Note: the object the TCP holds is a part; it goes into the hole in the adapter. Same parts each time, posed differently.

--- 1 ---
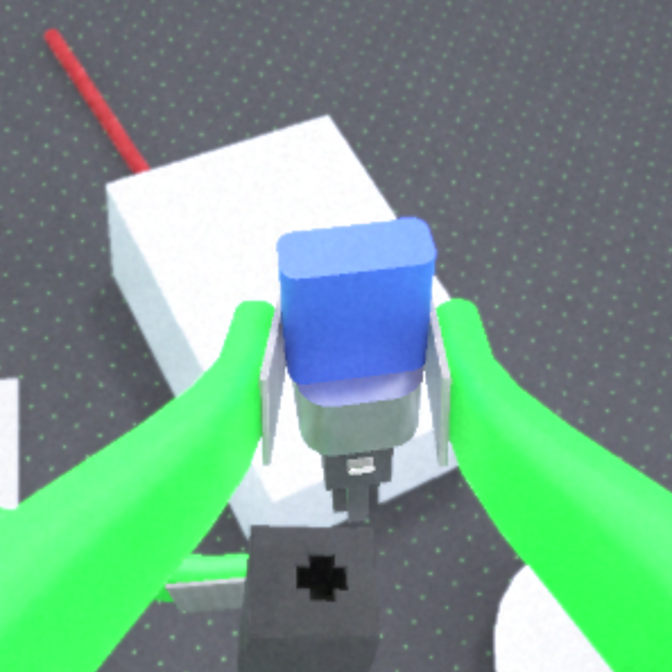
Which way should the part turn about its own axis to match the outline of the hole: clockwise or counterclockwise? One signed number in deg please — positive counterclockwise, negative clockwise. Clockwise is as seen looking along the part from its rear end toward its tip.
-6.9
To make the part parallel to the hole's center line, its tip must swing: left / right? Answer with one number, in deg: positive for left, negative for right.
7.2
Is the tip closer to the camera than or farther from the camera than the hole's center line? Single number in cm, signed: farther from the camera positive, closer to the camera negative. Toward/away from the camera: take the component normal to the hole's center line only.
0.47
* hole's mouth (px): (321, 577)
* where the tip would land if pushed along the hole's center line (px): (341, 554)
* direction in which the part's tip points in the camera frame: [0.01, 0.66, 0.75]
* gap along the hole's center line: 1.56 cm

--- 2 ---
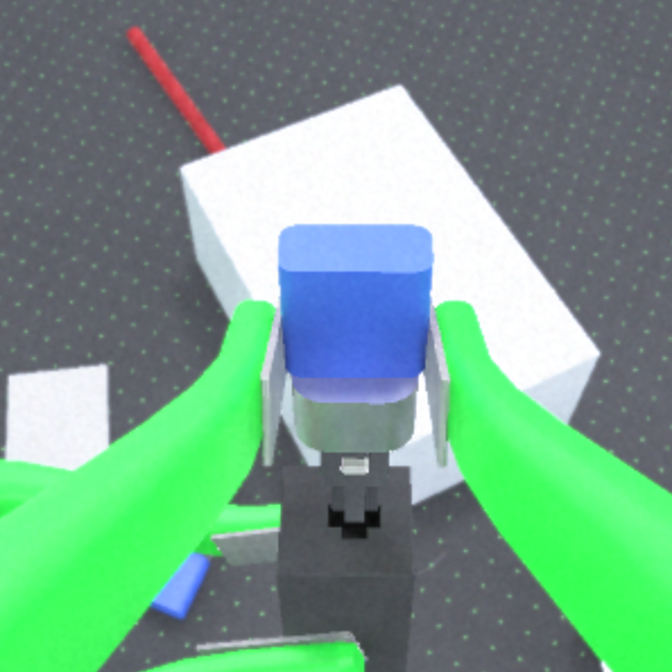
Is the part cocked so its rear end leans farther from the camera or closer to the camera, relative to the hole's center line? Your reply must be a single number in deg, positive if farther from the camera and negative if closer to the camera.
0.0
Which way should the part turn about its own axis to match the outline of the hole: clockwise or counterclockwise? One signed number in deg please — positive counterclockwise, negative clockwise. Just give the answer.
0.0
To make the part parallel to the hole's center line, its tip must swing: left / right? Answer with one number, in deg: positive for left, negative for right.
0.0
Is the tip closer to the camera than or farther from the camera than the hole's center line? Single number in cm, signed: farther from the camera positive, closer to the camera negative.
0.00
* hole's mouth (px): (354, 515)
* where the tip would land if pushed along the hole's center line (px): (354, 515)
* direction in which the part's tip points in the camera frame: [0.01, 0.66, 0.75]
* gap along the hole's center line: 0.36 cm

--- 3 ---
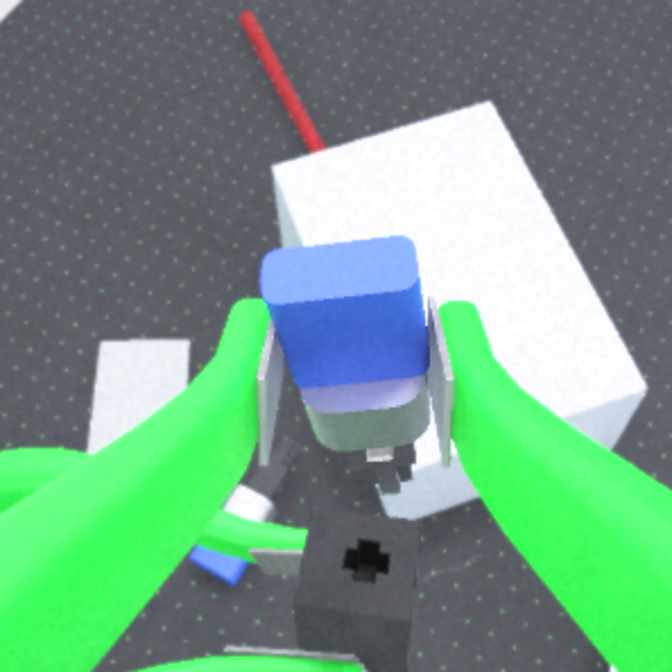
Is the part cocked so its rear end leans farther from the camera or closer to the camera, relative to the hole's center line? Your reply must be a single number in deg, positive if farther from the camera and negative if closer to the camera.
-4.8
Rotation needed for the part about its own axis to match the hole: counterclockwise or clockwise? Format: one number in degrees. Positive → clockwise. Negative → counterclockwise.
10.2
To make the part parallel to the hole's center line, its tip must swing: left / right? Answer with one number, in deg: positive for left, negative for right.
7.3
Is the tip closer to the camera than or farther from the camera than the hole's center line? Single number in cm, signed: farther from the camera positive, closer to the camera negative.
0.03
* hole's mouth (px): (366, 560)
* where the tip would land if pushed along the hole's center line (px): (386, 559)
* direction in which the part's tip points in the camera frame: [0.15, 0.55, 0.82]
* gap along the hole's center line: 2.89 cm

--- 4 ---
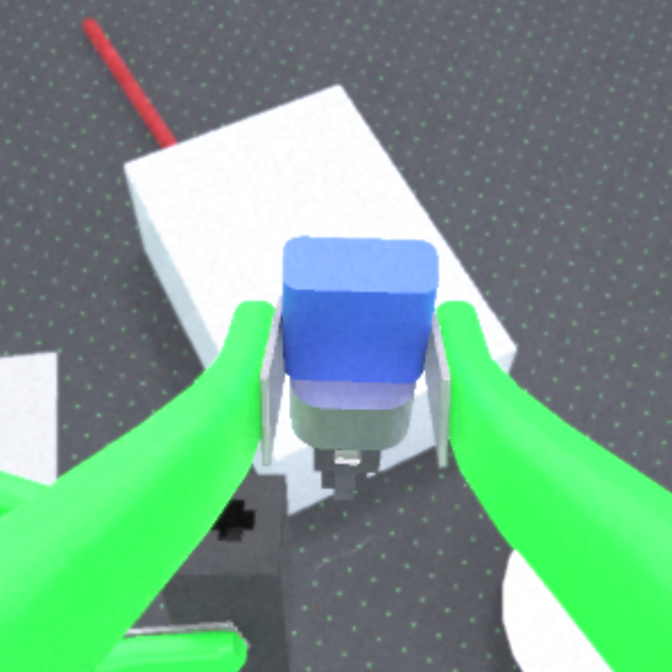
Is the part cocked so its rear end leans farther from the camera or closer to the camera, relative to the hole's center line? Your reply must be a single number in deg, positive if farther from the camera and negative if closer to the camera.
-4.6
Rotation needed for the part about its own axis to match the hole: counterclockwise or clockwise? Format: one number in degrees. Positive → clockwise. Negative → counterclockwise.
0.0
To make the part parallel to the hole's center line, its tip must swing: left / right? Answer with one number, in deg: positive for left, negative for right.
-1.2
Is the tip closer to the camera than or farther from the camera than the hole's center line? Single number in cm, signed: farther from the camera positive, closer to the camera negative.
-0.58
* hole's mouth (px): (231, 519)
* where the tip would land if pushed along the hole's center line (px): (343, 541)
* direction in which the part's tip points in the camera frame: [-0.03, 0.57, 0.82]
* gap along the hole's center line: 1.89 cm
